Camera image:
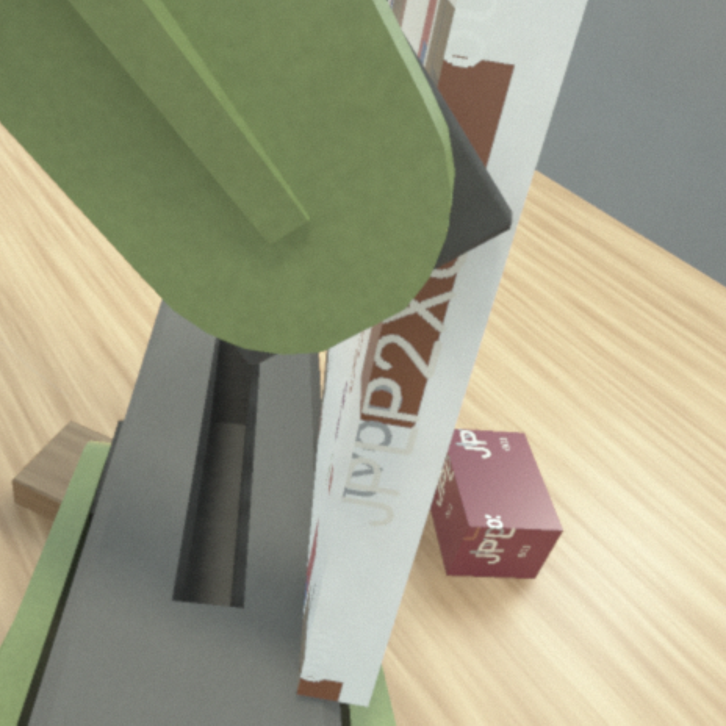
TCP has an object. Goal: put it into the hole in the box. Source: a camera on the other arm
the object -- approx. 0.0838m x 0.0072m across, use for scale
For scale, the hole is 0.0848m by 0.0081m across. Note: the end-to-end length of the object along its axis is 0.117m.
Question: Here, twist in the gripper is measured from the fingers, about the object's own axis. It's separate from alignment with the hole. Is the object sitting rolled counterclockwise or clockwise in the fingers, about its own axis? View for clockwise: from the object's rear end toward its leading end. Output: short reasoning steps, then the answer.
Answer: Across its leading end, its midline runs from (321, 442) to (362, 449)
Square in the fingers, that would run from (321, 441) to (362, 451)
So it's rolled about 9° counterclockwise
Answer: Counterclockwise

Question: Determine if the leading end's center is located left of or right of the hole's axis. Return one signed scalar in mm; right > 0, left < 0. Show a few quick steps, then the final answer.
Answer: Leading end at (342, 446), hole at (232, 391)
Gap along the axis ≈ 0.7 mm
Pushed straight in, it lands at (341, 450)
Its miss has a component of 116.6 px right
Scale that way ≈ 6.58 px/mm
Offset = 116.6 / 6.58 = 17.7 mm
Answer: 17.7

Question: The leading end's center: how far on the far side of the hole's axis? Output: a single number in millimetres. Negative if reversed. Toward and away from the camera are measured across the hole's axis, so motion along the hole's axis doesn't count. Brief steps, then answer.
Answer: Leading end at (342, 446), hole at (232, 391)
Gap along the axis ≈ 0.7 mm
Pushed straight in, it lands at (341, 450)
Its miss has a component of 39.8 px closer to the camera
Scale that way ≈ 3.86 px/mm
Offset = 39.8 / 3.86 = 10.3 mm
Answer: -10.3

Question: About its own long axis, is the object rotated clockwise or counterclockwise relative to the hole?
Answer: Clockwise

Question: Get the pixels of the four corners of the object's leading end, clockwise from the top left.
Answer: (331, 311), (363, 316), (361, 706), (301, 696)

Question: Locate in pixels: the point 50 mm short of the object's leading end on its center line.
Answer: (419, 98)

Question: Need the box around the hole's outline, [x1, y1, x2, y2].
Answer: [171, 272, 265, 608]

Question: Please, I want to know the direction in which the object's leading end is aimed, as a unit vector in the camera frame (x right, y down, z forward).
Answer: [-0.13, 0.85, 0.51]

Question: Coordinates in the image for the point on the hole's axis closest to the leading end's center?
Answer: (233, 387)

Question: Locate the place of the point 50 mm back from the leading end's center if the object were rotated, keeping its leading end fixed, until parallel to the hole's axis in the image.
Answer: (419, 98)
